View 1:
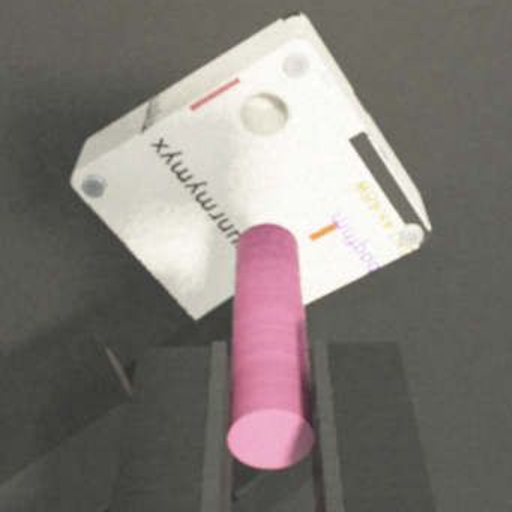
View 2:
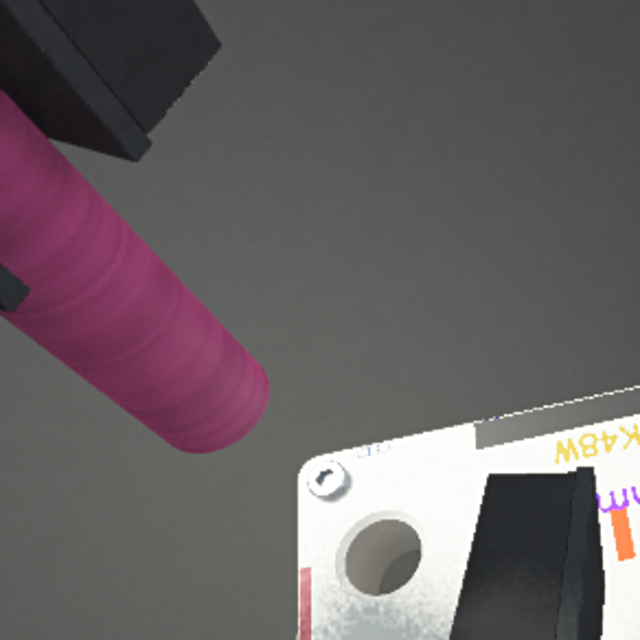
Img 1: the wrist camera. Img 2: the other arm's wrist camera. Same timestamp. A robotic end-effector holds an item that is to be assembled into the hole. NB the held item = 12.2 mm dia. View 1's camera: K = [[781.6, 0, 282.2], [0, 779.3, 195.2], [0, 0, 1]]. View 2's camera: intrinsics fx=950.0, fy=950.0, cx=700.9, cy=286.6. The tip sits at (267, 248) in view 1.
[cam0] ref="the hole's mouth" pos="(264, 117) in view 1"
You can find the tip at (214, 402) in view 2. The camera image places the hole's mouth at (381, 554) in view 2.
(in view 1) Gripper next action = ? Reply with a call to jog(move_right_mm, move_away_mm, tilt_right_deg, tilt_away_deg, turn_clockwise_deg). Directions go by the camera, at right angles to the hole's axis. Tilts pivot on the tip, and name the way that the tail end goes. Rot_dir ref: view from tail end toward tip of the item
jog(0.0, 0.1, 0, 0, 0)
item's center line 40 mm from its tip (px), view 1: (270, 404)
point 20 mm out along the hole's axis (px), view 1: (265, 155)
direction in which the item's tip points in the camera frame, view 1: [-0.03, -0.53, 0.85]
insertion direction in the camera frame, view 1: [-0.03, -0.53, 0.85]
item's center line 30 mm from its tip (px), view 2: (46, 250)
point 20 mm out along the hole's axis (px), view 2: (336, 513)
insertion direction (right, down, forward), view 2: [0.04, 0.53, 0.85]
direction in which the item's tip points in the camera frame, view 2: [0.04, 0.53, 0.85]
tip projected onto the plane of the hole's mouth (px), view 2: (380, 554)
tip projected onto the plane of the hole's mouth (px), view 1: (264, 117)

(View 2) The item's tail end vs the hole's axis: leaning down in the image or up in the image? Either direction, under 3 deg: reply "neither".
neither
